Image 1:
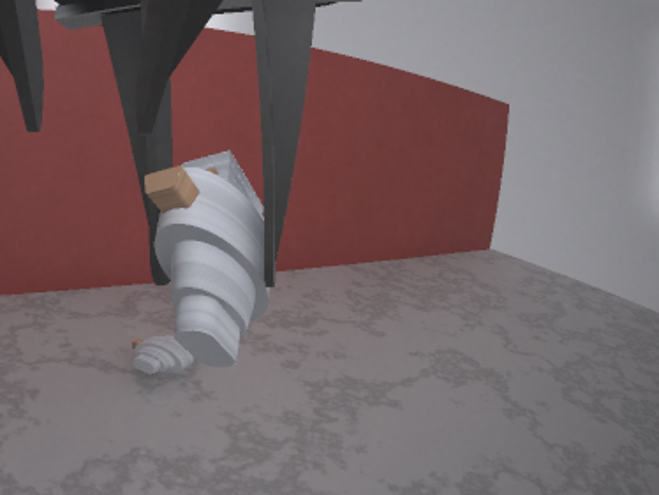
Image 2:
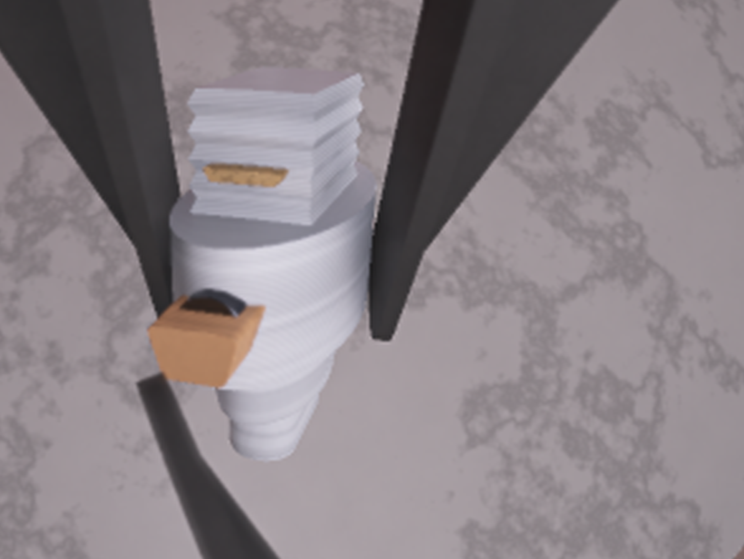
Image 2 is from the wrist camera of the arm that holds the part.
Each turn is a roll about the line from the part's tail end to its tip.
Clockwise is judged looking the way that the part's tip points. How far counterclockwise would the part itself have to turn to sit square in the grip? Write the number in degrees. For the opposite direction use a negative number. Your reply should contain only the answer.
17
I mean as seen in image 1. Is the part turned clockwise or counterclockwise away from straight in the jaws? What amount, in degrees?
Counterclockwise, 17 deg
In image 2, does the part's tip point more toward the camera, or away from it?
Away
